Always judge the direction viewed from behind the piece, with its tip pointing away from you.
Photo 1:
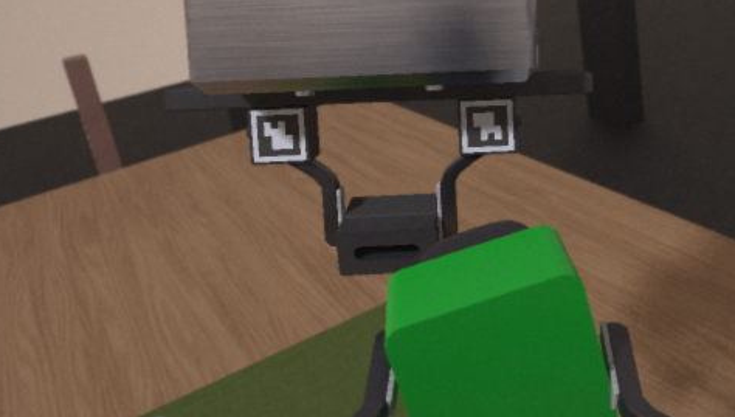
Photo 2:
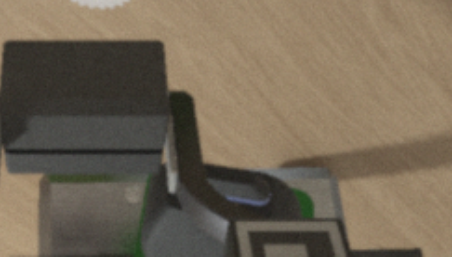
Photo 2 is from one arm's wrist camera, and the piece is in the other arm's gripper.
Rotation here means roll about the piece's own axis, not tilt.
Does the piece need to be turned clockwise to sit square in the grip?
Yes
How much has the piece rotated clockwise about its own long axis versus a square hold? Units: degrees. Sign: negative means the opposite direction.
-14.0
